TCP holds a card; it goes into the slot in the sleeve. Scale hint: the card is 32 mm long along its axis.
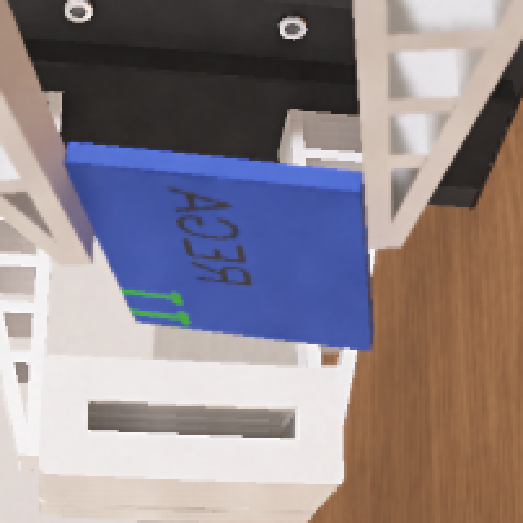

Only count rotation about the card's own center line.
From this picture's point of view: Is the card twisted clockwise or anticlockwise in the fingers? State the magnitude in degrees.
11° clockwise

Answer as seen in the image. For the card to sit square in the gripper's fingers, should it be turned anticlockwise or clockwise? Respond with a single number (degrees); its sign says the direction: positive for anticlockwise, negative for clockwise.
11

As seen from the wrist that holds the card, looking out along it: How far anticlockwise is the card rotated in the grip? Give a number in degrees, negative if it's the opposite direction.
-11

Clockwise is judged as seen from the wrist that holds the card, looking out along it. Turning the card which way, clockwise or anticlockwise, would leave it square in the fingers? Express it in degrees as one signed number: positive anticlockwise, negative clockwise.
11
